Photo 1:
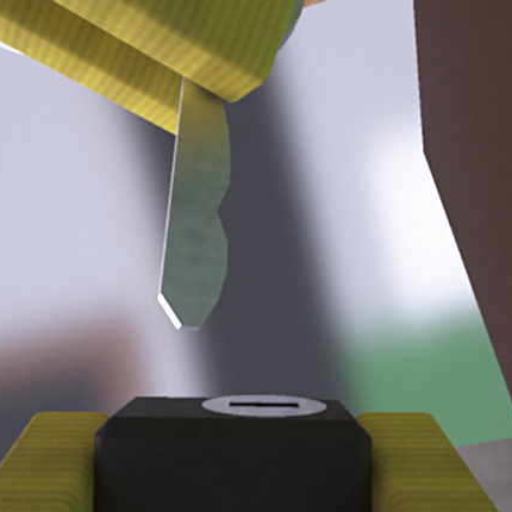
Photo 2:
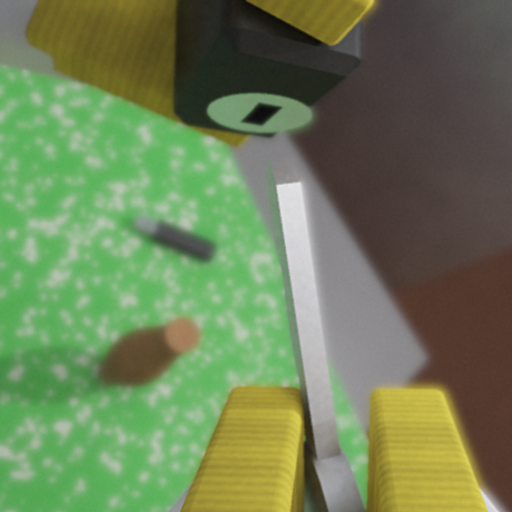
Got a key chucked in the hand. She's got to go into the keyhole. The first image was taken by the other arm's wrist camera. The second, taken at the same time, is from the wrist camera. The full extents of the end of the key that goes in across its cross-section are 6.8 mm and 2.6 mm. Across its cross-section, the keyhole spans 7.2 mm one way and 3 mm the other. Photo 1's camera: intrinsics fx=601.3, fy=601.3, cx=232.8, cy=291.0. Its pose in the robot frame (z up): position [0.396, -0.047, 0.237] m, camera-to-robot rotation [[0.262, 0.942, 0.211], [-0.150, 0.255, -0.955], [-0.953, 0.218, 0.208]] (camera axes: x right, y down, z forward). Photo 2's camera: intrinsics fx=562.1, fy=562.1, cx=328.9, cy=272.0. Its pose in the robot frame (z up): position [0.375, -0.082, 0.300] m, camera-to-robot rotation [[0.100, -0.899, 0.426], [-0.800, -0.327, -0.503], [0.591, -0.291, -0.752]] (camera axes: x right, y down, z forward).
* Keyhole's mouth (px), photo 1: (264,405)
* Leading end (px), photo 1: (189,328)
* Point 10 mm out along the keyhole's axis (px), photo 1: (264,308)
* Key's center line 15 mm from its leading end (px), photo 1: (202,192)
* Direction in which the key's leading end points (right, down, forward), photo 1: [-0.08, 0.97, -0.22]
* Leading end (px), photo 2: (279,160)
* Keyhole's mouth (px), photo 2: (260,114)
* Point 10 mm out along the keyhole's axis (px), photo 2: (259,194)
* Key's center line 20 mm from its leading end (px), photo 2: (306,341)
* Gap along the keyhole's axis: 0.0079 m
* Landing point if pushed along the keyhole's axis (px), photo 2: (280,90)
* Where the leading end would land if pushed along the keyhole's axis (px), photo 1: (188,404)
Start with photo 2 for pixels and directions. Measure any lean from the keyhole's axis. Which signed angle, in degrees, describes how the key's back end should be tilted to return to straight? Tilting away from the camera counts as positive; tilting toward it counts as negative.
-8°
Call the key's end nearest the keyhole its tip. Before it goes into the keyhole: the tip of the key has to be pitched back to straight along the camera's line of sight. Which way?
Away from the lens
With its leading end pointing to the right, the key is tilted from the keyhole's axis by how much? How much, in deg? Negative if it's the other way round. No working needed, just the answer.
-9
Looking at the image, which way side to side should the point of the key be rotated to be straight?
Right
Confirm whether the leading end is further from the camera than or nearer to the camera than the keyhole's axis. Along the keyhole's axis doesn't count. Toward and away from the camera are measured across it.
Nearer
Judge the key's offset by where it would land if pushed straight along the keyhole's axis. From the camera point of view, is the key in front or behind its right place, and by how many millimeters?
In front, 7.5 mm
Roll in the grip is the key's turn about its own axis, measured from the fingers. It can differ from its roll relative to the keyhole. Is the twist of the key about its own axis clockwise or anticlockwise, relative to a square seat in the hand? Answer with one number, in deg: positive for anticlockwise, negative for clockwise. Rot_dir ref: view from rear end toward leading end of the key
-16
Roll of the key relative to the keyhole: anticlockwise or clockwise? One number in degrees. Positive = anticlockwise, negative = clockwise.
+12
